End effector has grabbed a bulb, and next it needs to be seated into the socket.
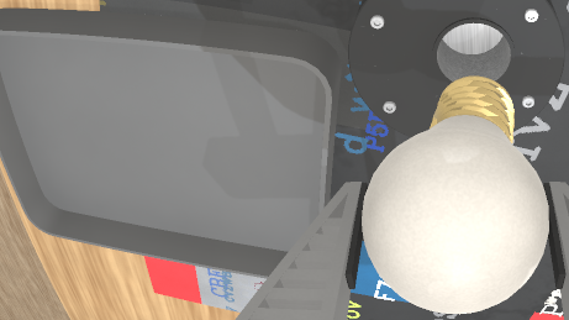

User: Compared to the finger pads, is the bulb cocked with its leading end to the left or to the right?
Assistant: Right
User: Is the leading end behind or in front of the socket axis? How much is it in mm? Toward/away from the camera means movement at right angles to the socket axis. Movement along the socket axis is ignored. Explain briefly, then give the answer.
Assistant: Leading end at (476, 108), socket at (473, 56)
Gap along the axis ≈ 26.2 mm
Pushed straight in, it lands at (474, 68)
Its miss has a component of 12.6 px away from the viewer
Scale that way ≈ 2.33 px/mm
Offset = 12.6 / 2.33 = 5.4 mm
Answer: Behind, 5.4 mm
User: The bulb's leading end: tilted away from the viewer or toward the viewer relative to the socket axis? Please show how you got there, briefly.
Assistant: Leading end at (476, 108)
50 mm back along its center line: (458, 206)
If it were straight, that would be at (481, 217)
The difference has a component of 10.3 px toward the viewer
At about 2.69 px/mm, that's 10.3 / 2.69 = 3.8 mm
Its back end leans asin(3.8 / 50) = 4° that way, so its leading end points away from the viewer
Answer: Away
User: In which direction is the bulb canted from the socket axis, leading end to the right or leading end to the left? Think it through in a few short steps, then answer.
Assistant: Leading end at (476, 108)
50 mm back along its center line: (458, 206)
If it were straight, that would be at (481, 217)
The difference has a component of 23.0 px to the left
At about 3.85 px/mm, that's 23.0 / 3.85 = 6.0 mm
Its back end leans asin(6.0 / 50) = 7° that way, so its leading end points to the right
Answer: Right
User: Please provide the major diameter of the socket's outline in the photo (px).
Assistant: 74 px
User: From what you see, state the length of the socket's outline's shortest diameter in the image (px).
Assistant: 63 px
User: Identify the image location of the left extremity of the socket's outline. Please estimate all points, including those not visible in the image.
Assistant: (437, 58)
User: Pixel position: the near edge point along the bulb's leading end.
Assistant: (474, 76)
